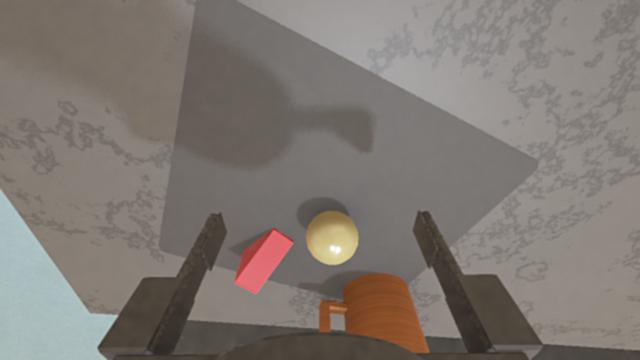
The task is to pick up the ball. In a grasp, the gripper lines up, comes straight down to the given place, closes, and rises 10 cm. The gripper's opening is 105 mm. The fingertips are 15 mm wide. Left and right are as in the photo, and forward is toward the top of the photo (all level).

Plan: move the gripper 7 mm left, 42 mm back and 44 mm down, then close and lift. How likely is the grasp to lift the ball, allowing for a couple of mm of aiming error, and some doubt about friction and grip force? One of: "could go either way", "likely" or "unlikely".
unlikely

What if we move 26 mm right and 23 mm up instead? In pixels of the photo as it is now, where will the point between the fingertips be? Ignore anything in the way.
[374, 254]

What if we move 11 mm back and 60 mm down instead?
[319, 178]

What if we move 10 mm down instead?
[319, 209]

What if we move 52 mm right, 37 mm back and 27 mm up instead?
[414, 305]

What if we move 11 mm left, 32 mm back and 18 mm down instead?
[303, 237]

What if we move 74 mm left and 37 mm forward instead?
[160, 164]

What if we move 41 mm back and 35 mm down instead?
[319, 228]

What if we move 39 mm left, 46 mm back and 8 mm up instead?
[258, 284]
